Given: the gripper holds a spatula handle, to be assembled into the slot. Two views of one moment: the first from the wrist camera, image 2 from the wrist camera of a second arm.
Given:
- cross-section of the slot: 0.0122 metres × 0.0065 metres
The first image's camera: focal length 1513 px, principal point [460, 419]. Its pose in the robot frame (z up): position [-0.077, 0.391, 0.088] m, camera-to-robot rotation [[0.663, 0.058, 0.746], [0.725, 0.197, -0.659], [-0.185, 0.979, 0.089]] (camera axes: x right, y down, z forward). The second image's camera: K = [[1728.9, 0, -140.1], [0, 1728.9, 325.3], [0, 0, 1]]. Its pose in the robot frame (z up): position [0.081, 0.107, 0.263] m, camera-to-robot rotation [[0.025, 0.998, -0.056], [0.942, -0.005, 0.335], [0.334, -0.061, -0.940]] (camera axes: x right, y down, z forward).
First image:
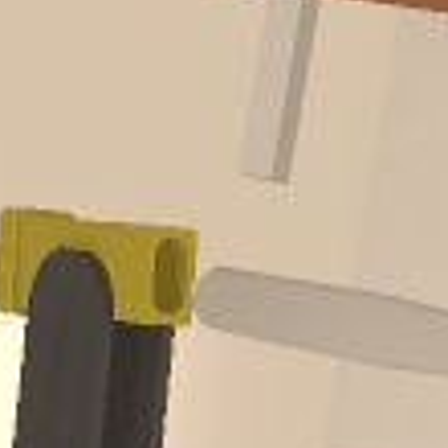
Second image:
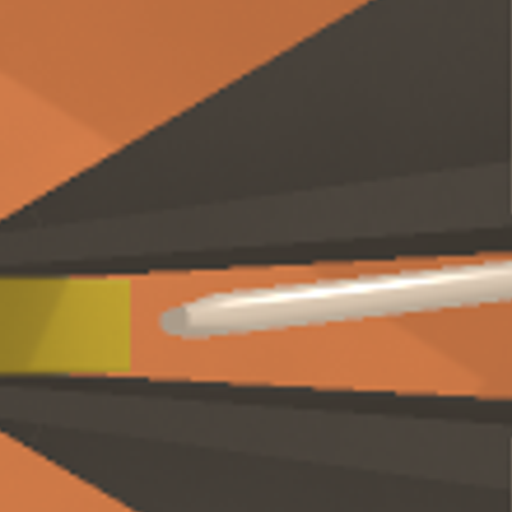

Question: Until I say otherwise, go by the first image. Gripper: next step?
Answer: Tilt the spatula handle's back end 3 degrees toward the top of the picture and 6 degrees to the far side, pivoting on its leading end. Roll it 10 degrees counterclockwise, as seen from its back end. Shift the spatula handle 2.3 mm toward the top of the picture. Then push it straight in.
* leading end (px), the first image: [201, 294]
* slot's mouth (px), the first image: [170, 276]
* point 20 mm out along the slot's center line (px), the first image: [251, 284]
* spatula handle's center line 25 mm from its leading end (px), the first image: [295, 313]
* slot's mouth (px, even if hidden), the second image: [91, 325]
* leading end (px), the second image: [174, 319]
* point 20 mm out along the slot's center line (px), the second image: [244, 325]
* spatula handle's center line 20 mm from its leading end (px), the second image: [326, 302]
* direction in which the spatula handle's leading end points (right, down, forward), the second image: [-0.93, 0.10, -0.36]
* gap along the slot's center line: 9.1 mm
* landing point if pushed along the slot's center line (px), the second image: [102, 319]
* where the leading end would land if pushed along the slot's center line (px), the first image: [165, 290]
